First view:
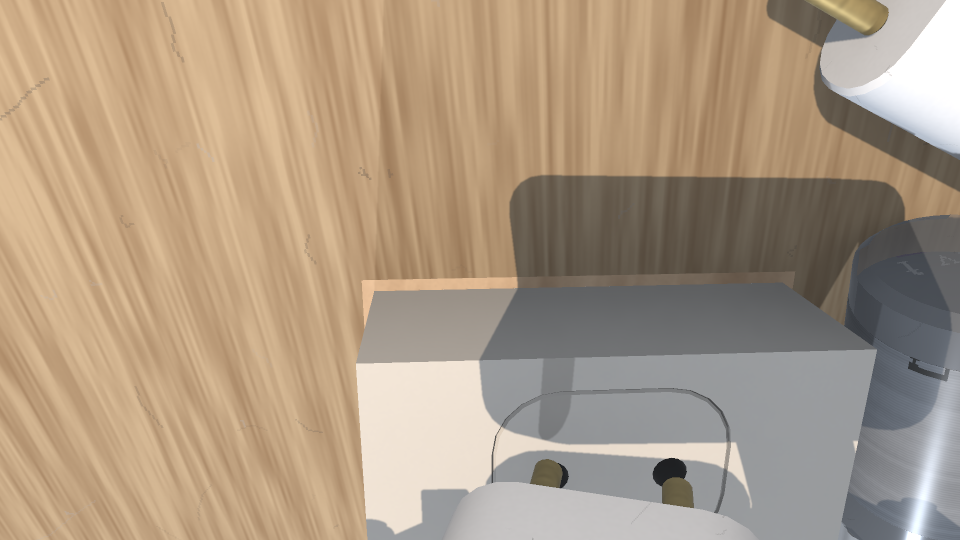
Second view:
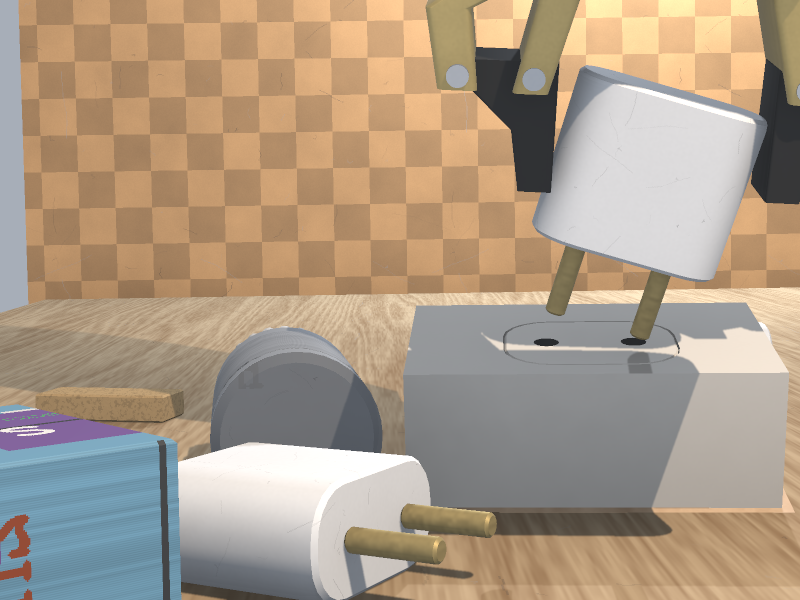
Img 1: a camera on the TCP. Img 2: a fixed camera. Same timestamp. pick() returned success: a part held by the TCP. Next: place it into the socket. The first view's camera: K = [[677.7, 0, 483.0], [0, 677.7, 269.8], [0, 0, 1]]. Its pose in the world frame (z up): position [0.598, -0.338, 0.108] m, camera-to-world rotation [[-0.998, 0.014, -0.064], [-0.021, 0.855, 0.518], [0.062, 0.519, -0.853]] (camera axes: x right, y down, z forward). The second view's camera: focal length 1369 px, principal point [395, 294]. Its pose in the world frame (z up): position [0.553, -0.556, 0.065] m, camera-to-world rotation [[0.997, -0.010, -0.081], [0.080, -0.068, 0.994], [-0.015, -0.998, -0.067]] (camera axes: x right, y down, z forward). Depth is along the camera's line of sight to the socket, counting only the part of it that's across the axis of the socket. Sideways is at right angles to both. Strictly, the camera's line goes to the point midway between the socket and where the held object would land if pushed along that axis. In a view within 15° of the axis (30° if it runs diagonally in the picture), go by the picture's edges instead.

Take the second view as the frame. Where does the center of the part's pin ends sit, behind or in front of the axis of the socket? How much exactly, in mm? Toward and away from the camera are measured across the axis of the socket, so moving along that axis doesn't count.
In front, 3 mm
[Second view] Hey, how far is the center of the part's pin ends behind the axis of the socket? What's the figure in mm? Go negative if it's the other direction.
-3
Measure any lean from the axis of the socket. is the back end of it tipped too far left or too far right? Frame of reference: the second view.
right
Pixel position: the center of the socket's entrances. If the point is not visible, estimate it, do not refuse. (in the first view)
[610, 475]
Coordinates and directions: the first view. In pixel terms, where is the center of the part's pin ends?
[611, 478]
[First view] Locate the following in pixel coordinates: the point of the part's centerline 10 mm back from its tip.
[607, 522]
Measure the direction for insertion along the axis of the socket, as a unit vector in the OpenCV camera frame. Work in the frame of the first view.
[-0.06, -0.32, 0.94]
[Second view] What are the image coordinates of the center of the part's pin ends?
[596, 324]
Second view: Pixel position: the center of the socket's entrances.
[589, 342]
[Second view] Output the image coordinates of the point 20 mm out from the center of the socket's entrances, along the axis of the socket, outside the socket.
[590, 253]
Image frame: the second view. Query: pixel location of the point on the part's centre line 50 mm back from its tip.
[671, 102]
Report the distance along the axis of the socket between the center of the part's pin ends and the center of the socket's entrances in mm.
5 mm
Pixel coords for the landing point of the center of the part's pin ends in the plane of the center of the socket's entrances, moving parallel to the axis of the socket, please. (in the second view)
[596, 346]
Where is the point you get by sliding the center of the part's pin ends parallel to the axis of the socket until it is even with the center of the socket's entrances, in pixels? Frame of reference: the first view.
[604, 459]
